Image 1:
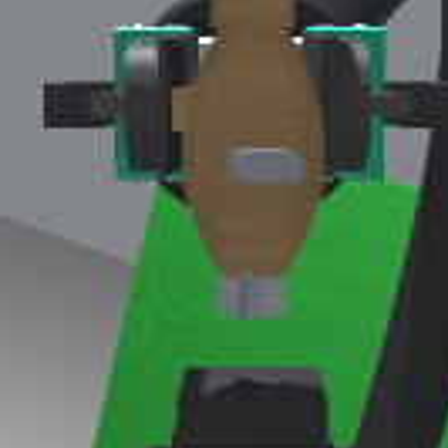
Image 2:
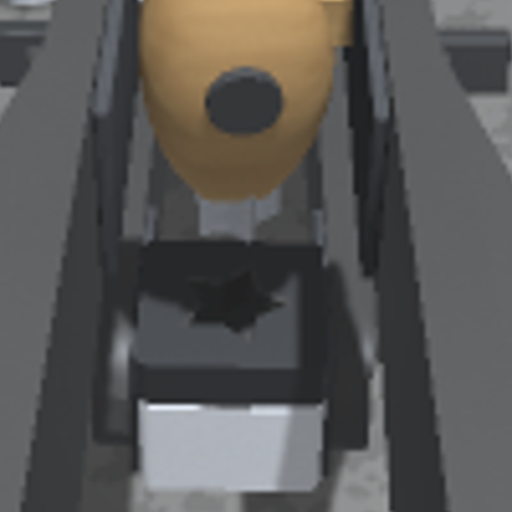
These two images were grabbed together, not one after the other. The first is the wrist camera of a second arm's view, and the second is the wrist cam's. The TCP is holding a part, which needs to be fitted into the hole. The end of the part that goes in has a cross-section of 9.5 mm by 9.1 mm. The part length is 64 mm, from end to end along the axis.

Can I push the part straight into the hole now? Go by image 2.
Not yet. Twist the part 6 degrees clockwise, as seen from its back end. Shift the part 2 mm towards the camera. Then guide it straight in.
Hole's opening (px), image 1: (252, 385)
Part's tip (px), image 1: (252, 313)
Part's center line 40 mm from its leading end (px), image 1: (252, 29)
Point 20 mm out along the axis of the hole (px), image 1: (252, 251)
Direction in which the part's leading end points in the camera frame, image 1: [0.00, 0.98, 0.22]
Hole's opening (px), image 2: (232, 301)
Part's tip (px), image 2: (233, 216)
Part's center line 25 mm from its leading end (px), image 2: (235, 37)
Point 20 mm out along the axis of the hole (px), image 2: (234, 173)
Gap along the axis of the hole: 12 mm
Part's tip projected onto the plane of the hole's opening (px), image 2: (232, 287)
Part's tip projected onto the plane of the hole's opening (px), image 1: (252, 390)
